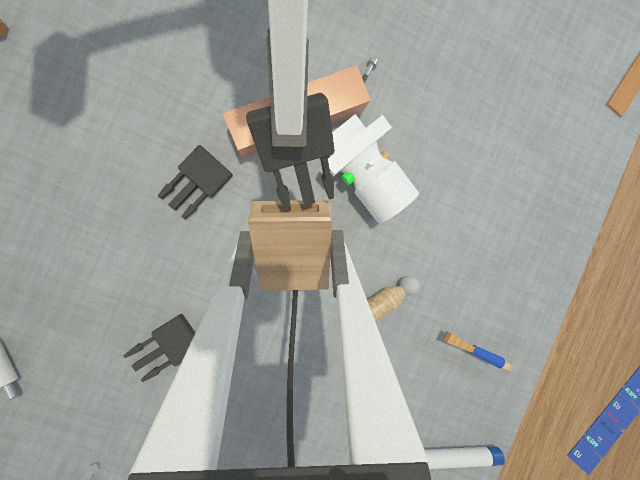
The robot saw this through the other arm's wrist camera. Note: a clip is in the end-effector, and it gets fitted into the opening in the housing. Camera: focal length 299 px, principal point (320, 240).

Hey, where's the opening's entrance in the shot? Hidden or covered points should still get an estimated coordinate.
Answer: (290, 208)
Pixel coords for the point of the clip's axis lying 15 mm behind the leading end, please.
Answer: (302, 176)
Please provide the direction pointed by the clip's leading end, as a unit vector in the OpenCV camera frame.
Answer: [0.15, 0.65, 0.74]
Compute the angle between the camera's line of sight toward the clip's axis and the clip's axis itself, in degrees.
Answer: 50
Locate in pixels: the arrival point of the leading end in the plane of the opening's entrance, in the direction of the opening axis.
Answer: (309, 207)
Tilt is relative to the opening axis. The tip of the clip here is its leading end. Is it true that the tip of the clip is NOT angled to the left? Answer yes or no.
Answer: yes
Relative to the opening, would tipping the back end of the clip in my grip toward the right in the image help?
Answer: Yes
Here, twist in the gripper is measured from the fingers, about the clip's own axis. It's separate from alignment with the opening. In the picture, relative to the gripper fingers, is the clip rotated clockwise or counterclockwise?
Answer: It's rotated counterclockwise.
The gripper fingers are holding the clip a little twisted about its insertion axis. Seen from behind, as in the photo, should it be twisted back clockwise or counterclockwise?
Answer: Clockwise
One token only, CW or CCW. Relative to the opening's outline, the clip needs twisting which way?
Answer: CW
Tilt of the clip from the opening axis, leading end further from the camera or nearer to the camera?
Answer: further
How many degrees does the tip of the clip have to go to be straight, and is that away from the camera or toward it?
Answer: 6°, toward the camera
